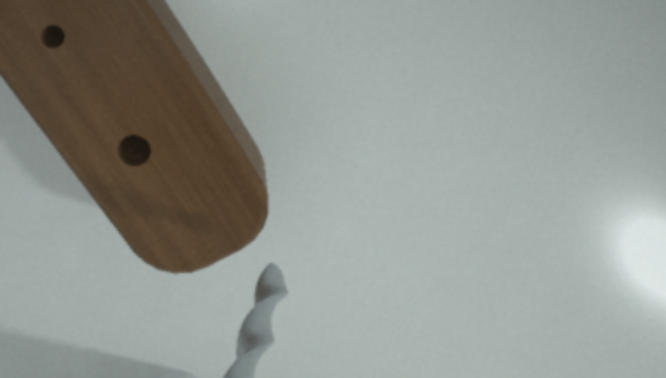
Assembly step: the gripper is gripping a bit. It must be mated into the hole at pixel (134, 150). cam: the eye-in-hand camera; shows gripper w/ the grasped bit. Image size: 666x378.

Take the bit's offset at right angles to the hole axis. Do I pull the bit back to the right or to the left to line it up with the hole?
left

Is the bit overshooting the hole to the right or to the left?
right

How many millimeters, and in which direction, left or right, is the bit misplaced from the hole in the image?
31.4 mm, right

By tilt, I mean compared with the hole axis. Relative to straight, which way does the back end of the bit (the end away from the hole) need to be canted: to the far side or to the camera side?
Camera side

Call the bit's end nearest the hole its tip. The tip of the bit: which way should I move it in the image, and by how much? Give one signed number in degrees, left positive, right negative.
12°

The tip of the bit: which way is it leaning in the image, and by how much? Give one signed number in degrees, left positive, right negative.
-12°

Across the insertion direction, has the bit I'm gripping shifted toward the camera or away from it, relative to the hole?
It has shifted away from the camera.

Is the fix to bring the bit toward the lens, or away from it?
Toward the lens, 19.4 mm.
